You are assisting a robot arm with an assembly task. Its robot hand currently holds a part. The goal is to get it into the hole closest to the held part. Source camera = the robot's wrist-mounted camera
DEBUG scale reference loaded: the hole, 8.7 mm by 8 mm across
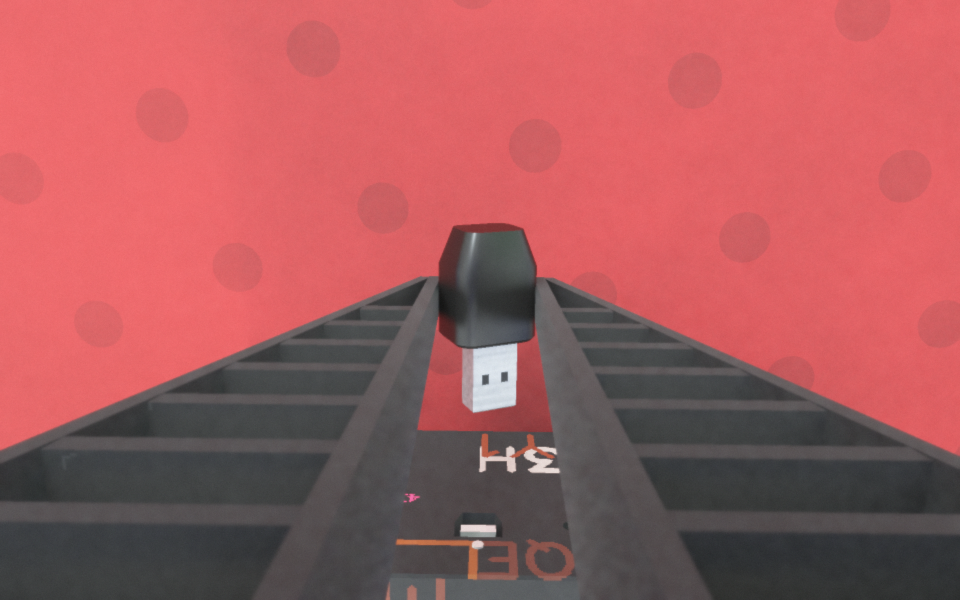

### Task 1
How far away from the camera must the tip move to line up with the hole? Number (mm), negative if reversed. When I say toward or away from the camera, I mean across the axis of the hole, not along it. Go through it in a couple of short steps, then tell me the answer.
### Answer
Tip at [485, 402], hole at [478, 524]
Gap along the axis ≈ 24.6 mm
Pushed straight in, it lands at [483, 528]
Its miss has a component of 4.0 px closer to the camera
Scale that way ≈ 3.02 px/mm
Offset = 4.0 / 3.02 = 1.3 mm
Final answer: 1.3
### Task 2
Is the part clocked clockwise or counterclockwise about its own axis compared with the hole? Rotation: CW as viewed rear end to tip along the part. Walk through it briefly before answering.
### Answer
Across its tip, its midline runs from [464, 405] to [505, 398]
Matched to the hole, that would run from [462, 401] to [508, 402]
So it's rolled about 25° counterclockwise
Final answer: Counterclockwise
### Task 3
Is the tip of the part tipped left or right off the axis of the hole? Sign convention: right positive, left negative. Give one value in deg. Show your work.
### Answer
Tip at [485, 402]
30 mm back along its center line: [487, 230]
If it were straight, that would be at [487, 230]
The difference has a component of 0.4 px right
At about 6.14 px/mm, that's 0.4 / 6.14 = 0.1 mm
Its rear end leans asin(0.1 / 30) = 0° that way
Final answer: 0
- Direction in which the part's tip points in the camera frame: [-0.01, 0.97, 0.25]
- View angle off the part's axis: 67°
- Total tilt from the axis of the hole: 0°
